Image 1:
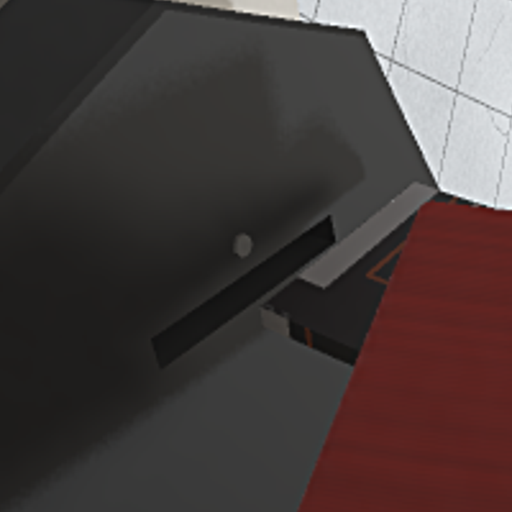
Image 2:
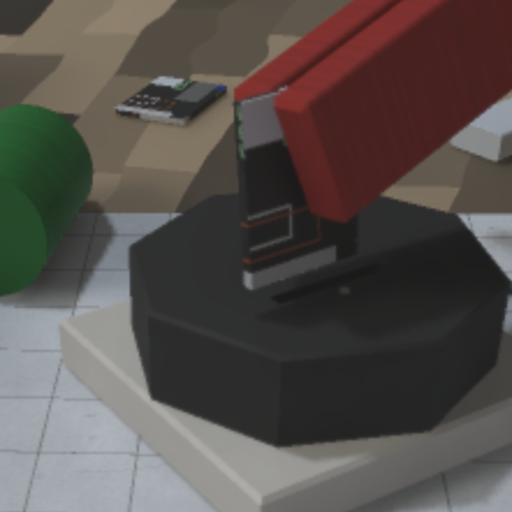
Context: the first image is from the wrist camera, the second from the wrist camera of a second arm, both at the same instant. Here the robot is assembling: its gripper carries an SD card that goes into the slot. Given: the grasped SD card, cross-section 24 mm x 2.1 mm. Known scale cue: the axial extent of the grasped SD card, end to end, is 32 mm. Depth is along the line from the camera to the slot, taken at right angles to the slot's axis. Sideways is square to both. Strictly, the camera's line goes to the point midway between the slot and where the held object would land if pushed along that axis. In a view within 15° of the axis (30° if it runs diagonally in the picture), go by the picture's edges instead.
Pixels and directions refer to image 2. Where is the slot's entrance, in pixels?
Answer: (329, 282)

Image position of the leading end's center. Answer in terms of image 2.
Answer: (302, 270)

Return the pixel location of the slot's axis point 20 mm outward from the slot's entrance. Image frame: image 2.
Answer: (337, 179)

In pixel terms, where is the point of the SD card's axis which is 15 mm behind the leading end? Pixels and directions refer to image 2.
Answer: (299, 188)

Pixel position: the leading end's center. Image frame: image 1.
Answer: (342, 248)

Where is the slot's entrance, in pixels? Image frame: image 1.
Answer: (250, 287)

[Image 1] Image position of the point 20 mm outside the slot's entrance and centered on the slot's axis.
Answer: (437, 340)

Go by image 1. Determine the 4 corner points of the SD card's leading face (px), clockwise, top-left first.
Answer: (258, 305), (413, 181), (413, 199), (261, 325)

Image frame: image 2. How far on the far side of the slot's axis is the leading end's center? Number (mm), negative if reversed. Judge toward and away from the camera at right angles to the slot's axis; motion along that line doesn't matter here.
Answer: -5.8

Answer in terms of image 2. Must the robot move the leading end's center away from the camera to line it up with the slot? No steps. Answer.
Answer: Yes

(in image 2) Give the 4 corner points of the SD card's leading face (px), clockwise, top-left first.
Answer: (245, 287), (350, 251), (357, 254), (252, 290)

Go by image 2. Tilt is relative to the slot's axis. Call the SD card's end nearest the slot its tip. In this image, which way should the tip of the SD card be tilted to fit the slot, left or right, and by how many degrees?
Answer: Left, 5.4 degrees

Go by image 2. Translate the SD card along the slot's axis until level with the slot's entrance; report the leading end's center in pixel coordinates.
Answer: (301, 296)

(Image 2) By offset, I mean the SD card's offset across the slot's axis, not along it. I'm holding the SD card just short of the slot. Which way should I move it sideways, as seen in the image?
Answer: Right.

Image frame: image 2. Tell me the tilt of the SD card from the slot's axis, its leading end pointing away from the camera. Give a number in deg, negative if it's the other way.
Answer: -6.5

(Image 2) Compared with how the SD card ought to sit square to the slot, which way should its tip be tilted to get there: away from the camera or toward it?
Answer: Away from the camera

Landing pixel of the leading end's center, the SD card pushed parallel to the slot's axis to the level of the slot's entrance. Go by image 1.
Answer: (299, 237)

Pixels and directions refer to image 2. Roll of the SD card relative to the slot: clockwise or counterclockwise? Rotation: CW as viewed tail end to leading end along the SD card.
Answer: Counterclockwise

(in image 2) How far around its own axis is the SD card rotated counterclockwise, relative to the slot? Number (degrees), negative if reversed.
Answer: +2.2
